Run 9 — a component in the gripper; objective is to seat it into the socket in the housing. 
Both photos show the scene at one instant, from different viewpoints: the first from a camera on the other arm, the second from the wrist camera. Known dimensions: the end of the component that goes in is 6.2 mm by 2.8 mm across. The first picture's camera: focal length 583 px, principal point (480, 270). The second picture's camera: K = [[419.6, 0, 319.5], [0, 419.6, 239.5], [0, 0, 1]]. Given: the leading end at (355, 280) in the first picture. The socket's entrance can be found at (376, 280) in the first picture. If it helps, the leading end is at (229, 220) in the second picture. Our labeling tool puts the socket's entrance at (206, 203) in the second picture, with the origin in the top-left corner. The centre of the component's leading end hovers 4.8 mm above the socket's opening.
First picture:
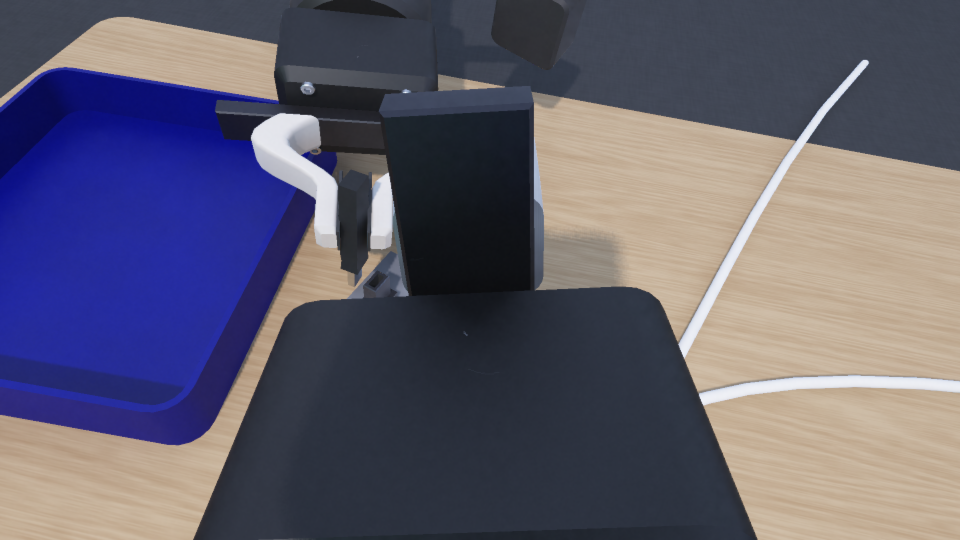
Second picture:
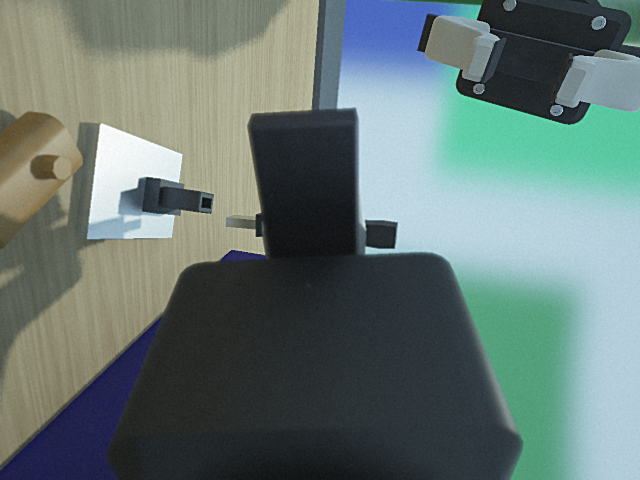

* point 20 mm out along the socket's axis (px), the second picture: (272, 212)
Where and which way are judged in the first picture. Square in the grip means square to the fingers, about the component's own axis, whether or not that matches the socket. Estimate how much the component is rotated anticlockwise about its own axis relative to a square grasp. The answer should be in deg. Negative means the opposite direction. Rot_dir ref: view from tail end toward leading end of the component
-25
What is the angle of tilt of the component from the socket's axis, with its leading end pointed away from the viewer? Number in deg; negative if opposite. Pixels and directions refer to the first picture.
0
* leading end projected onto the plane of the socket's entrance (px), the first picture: (356, 288)
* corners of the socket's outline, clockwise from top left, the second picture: (202, 196), (212, 198), (210, 208), (200, 207)
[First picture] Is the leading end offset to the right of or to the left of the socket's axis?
left
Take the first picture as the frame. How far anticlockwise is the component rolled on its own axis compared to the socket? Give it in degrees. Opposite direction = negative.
+11
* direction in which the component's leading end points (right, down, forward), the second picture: [-0.97, -0.09, 0.21]
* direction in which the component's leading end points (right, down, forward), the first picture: [-0.15, 0.64, 0.75]
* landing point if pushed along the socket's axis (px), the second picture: (215, 218)
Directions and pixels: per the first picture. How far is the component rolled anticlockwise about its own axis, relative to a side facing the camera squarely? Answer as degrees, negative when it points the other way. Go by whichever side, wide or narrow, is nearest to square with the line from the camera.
-27
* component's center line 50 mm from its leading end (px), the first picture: (353, 181)
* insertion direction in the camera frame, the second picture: [-0.98, -0.14, 0.17]
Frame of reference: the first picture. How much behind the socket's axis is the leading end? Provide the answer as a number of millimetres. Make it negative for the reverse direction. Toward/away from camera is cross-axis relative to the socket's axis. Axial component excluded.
-2.7
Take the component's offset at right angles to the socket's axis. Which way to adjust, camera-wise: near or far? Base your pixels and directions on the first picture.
Far.
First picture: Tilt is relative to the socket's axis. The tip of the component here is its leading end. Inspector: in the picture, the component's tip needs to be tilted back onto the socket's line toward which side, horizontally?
Right
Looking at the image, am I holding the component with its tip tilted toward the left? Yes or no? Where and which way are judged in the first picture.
Yes
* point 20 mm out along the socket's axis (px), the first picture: (373, 246)
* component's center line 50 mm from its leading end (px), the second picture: (394, 235)
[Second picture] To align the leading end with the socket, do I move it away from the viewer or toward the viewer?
toward
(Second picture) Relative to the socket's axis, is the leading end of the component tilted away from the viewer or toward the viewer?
away
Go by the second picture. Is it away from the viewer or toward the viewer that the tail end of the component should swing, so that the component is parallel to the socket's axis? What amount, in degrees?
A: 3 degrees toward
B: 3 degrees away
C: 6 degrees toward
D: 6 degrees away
B
